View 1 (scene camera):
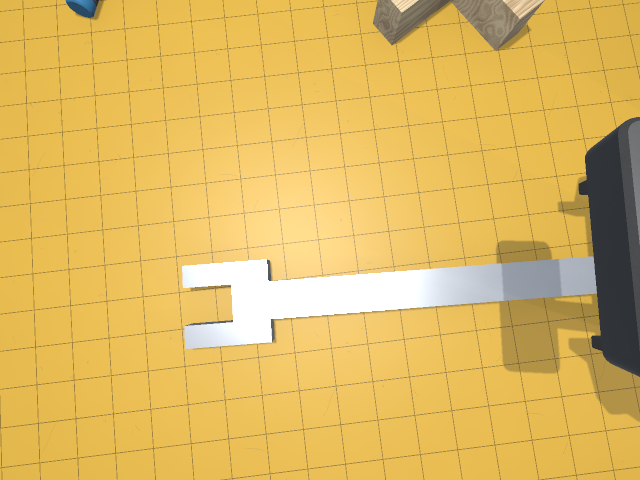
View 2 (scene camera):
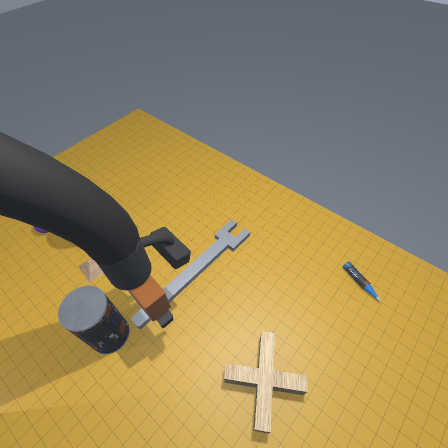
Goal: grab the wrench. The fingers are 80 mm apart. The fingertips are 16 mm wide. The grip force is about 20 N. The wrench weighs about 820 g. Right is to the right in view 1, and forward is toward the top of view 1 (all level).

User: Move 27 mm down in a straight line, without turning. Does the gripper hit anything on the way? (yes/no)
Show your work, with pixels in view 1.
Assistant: Path of the gripper's tip: (598, 263) to (566, 265)
Height above the table: 38 mm to 11 mm
Nothing is in the way.
Answer: no
